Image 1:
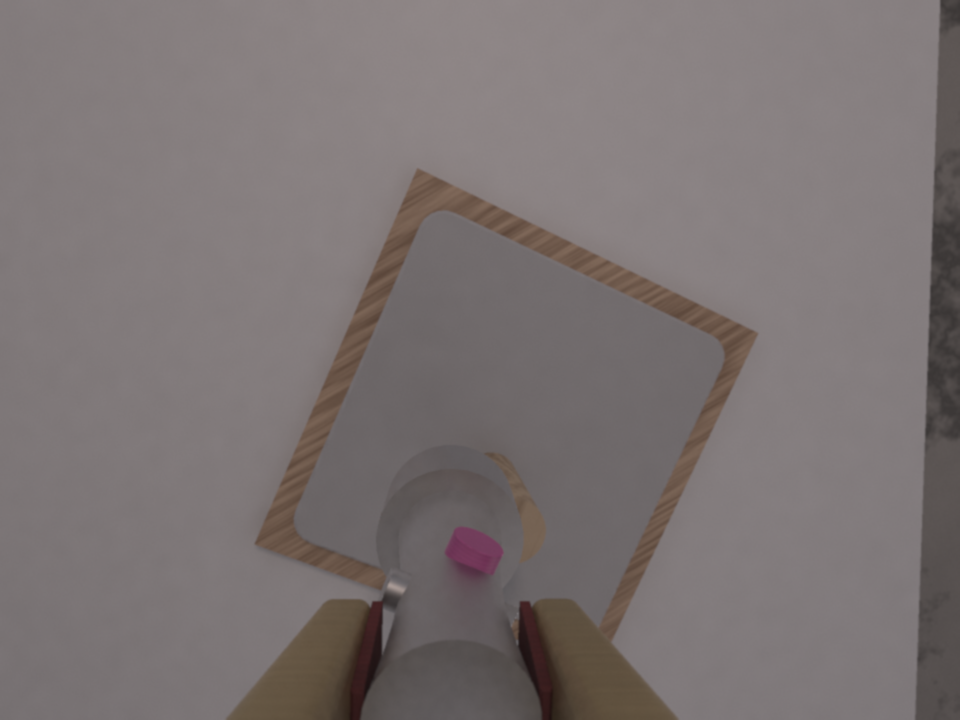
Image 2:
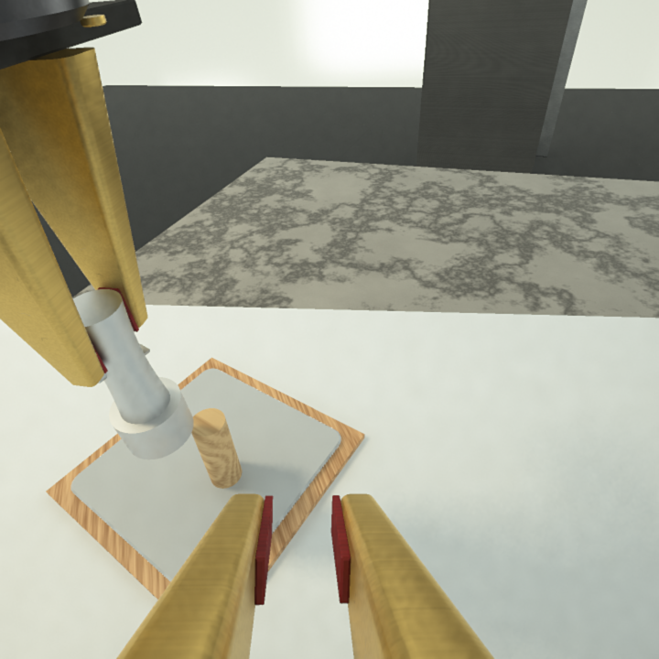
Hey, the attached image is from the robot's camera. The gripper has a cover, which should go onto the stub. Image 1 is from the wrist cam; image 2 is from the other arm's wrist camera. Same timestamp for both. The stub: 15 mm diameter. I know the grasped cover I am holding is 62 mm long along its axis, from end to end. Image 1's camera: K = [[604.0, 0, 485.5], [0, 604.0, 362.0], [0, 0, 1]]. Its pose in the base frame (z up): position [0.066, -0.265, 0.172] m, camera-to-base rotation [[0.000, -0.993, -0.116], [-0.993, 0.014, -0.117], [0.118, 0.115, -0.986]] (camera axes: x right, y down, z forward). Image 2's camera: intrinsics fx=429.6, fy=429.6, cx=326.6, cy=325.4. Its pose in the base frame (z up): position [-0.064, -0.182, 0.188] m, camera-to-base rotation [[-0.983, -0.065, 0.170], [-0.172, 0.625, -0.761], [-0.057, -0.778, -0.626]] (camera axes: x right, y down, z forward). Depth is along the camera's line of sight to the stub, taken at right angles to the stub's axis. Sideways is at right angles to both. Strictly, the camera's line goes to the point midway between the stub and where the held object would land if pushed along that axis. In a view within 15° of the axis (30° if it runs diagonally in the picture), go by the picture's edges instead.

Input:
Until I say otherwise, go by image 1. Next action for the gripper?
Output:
Swing the cover's rear end 3° right, pivoting on its leading end. Shift the cover 10.9 mm right and 14.0 mm to the far side. Then guide it straight on.
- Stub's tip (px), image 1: [512, 532]
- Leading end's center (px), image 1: [450, 506]
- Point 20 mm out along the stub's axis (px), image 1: [529, 573]
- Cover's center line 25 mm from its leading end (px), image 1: [450, 561]
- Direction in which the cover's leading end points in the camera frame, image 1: [-0.06, -0.11, 0.99]
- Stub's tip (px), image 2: [207, 421]
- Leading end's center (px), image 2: [161, 430]
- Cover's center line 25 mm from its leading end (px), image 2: [137, 389]
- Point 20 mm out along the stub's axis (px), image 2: [195, 389]
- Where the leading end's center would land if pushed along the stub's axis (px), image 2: [169, 447]
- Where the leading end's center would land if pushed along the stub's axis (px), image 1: [447, 488]
